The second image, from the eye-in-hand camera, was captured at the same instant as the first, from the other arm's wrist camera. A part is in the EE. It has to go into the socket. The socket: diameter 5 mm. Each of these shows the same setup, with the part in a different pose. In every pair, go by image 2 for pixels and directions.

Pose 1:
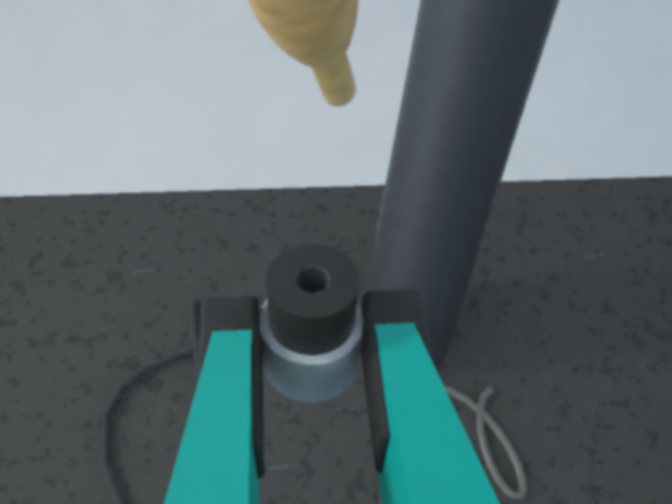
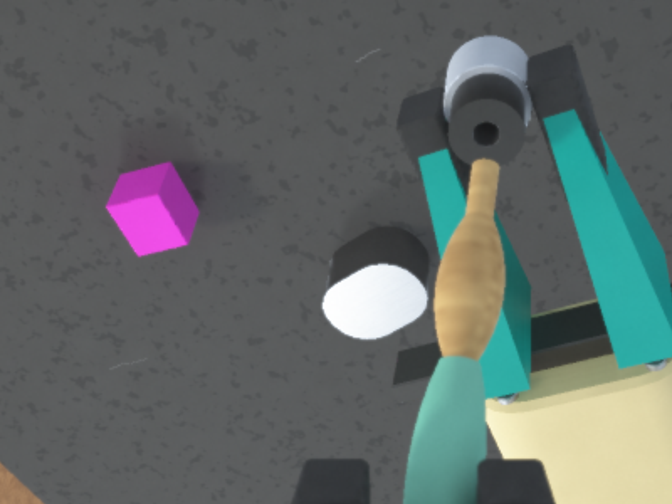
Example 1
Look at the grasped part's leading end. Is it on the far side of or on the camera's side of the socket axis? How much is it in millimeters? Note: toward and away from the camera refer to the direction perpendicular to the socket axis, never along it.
9 mm to the camera's side

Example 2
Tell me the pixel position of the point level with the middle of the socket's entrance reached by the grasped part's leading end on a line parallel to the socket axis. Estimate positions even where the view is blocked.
[490, 88]

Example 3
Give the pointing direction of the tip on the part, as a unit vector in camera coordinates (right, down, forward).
[0.14, -0.94, 0.32]

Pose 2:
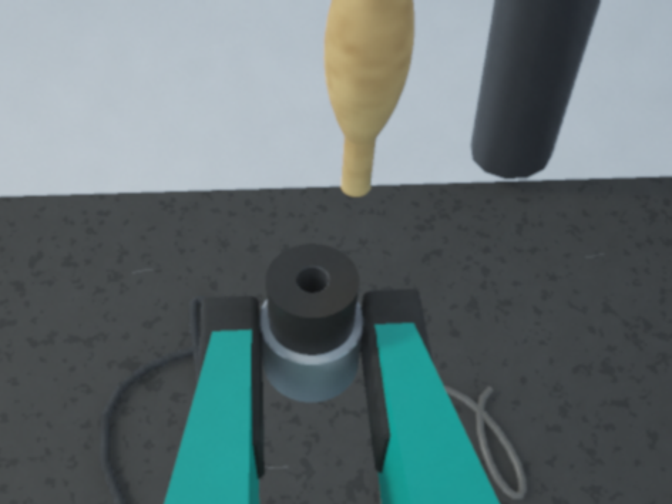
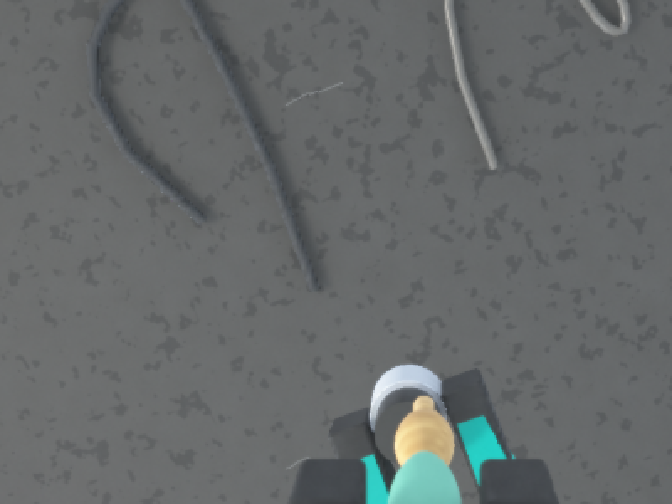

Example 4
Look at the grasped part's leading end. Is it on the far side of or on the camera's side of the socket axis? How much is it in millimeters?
10 mm to the camera's side

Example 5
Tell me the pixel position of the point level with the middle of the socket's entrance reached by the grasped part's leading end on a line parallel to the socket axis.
[424, 389]

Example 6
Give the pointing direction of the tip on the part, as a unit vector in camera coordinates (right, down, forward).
[0.00, -0.26, 0.97]

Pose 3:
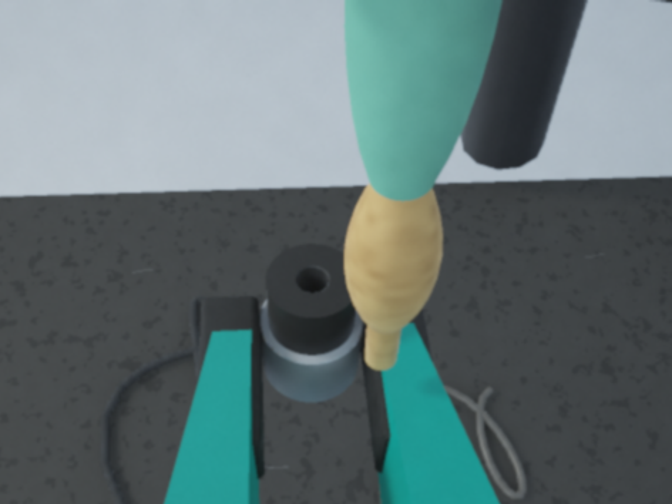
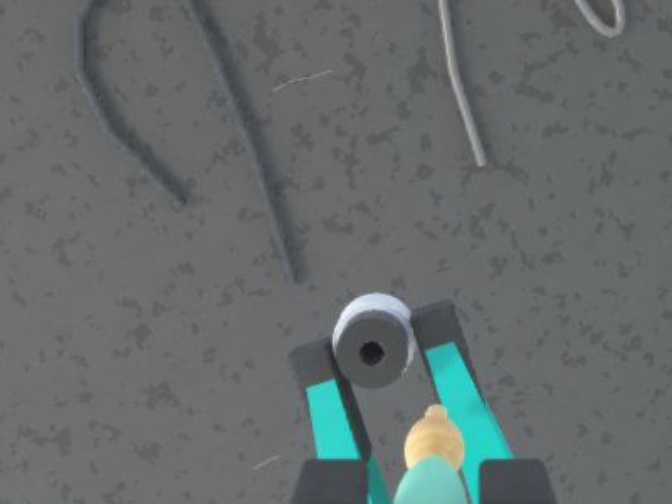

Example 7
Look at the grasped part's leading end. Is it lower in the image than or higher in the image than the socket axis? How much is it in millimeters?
12 mm lower

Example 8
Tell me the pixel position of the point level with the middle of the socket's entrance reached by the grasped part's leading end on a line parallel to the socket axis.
[436, 412]

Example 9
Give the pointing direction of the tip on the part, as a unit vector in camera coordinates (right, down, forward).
[0.03, -0.23, 0.97]

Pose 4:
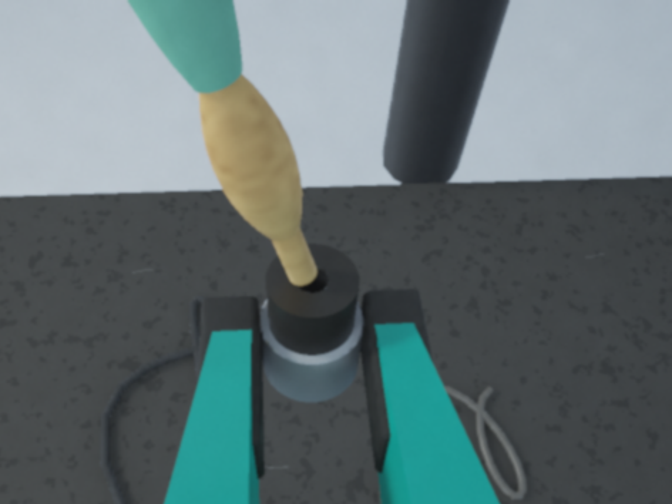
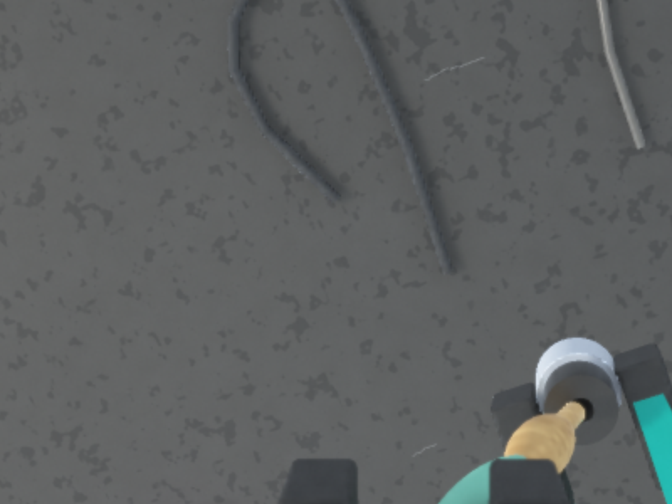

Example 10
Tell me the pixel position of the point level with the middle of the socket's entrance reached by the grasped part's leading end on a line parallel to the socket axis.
[574, 411]

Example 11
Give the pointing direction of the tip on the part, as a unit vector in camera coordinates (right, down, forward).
[0.41, -0.24, 0.88]
